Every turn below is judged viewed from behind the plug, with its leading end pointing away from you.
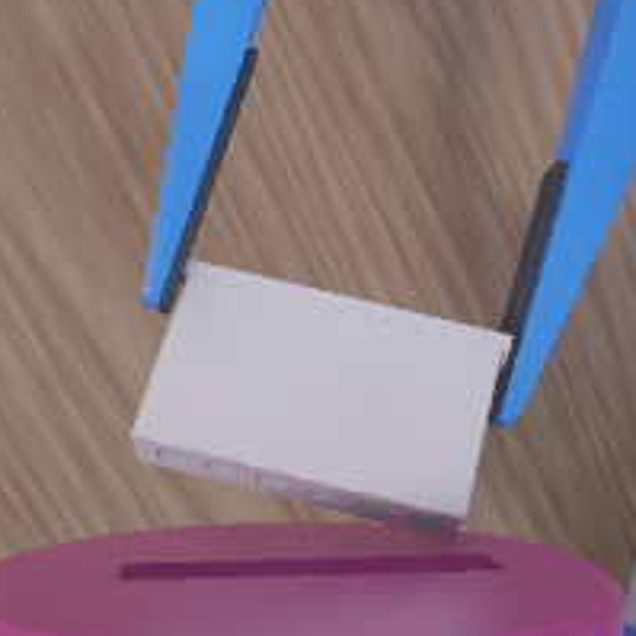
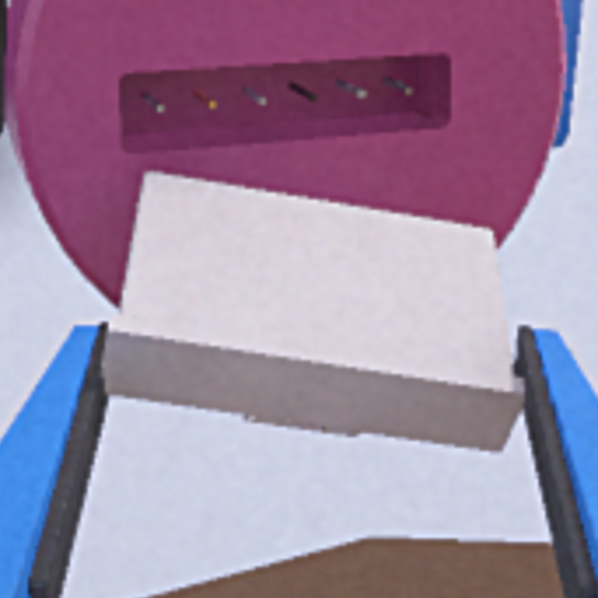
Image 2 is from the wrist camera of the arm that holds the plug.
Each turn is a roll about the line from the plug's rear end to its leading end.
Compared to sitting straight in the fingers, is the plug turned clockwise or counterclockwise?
Clockwise
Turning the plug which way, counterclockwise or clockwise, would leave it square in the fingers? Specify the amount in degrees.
Counterclockwise, 12 deg
